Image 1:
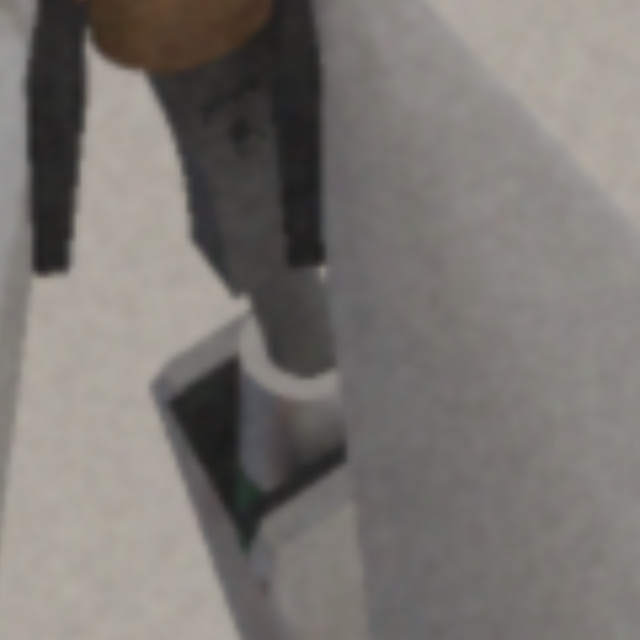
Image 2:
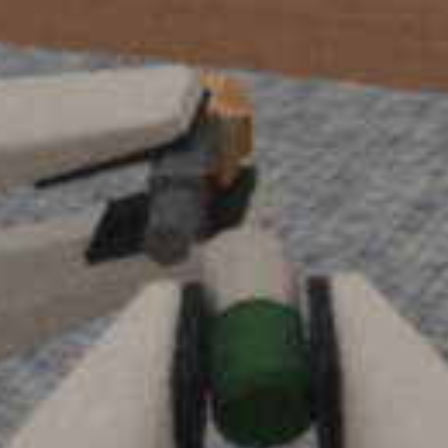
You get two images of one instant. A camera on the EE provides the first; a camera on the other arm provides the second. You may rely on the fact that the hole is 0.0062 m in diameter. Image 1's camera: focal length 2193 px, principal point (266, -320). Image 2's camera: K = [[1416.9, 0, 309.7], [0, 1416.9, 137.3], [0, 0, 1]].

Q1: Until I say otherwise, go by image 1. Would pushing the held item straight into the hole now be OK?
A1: No. Swing the held item's rear end 16° right, pivoting on its tip. Shift the held item 0.94 cm away from the camera. Then guide it straight in.
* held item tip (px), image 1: (306, 345)
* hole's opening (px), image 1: (304, 346)
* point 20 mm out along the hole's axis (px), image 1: (311, 164)
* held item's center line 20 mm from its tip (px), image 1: (235, 148)
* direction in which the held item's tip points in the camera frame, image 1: [0.25, 0.83, 0.51]
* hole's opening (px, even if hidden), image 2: (244, 265)
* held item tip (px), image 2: (166, 245)
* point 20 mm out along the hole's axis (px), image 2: (230, 166)
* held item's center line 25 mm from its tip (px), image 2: (189, 172)
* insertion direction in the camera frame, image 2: [0.13, 0.52, -0.84]
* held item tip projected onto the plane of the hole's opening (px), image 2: (170, 305)
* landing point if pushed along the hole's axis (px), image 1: (302, 446)
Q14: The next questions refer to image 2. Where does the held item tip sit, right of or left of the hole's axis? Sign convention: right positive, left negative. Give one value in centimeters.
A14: -0.84
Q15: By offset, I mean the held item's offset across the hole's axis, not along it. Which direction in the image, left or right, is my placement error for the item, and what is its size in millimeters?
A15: Left, 8.4 mm
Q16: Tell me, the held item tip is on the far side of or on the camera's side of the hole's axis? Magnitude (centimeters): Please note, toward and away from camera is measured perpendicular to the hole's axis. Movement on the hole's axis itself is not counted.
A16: 0.42 cm to the far side
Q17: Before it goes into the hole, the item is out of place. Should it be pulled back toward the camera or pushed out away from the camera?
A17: Pulled back
